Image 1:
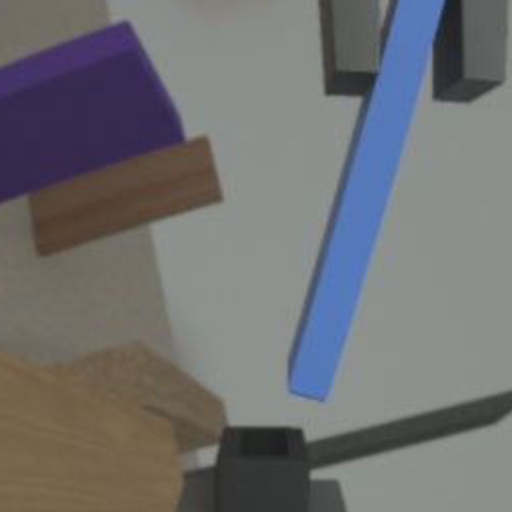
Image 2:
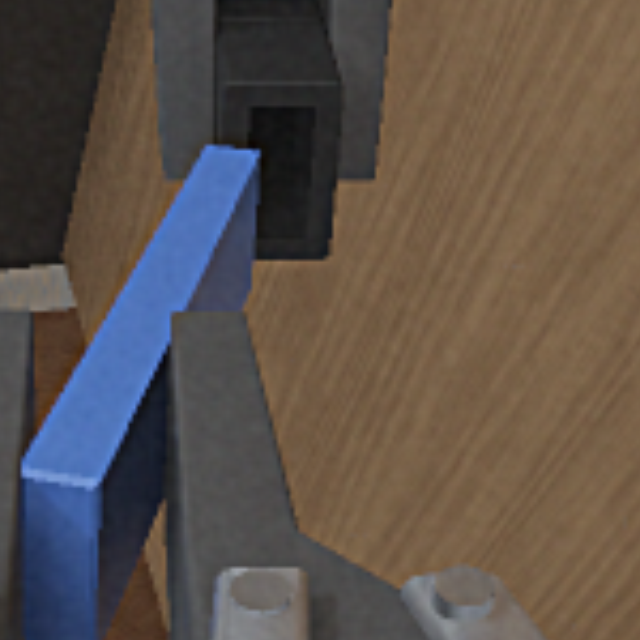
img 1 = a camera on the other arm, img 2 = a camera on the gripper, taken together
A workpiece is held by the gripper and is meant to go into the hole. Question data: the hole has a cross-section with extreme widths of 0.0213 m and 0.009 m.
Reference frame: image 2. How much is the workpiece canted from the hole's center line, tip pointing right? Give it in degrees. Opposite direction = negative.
12
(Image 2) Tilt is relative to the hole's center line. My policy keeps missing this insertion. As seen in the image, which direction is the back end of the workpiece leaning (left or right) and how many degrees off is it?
Left, 12 degrees
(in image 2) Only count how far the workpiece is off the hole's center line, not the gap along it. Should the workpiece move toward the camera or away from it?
away
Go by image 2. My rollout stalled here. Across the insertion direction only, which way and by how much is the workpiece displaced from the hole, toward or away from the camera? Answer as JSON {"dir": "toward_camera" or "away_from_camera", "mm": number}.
{"dir": "toward_camera", "mm": 2}
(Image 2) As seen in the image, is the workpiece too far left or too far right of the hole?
Too far left
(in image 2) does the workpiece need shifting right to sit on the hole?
yes
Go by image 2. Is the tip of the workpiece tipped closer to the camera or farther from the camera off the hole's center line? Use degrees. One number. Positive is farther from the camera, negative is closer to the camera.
12
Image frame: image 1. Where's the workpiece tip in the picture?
[305, 381]
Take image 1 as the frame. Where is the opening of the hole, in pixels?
[263, 441]
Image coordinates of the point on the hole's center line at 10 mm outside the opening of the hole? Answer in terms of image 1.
[264, 389]
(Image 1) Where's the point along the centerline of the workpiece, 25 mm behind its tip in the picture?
[343, 251]
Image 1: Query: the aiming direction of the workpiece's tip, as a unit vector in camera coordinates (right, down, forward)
[-0.25, 0.91, 0.34]
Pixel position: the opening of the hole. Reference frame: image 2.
[278, 175]
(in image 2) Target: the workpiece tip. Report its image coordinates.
[230, 215]
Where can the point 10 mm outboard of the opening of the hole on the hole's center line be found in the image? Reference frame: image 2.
[285, 213]
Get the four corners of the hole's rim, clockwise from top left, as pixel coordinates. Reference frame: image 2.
[249, 107], [316, 107], [306, 239], [243, 239]
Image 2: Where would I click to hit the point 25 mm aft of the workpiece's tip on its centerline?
[192, 294]
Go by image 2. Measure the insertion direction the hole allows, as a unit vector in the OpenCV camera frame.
[0.04, -0.51, 0.86]
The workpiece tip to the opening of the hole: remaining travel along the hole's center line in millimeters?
12 mm
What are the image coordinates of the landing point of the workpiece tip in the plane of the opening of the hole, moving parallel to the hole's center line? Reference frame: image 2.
[224, 170]
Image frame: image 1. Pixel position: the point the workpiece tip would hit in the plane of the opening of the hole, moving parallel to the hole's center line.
[303, 443]
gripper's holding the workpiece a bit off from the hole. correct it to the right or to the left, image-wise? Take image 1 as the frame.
to the left
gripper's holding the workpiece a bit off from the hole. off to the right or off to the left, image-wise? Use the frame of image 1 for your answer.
to the right
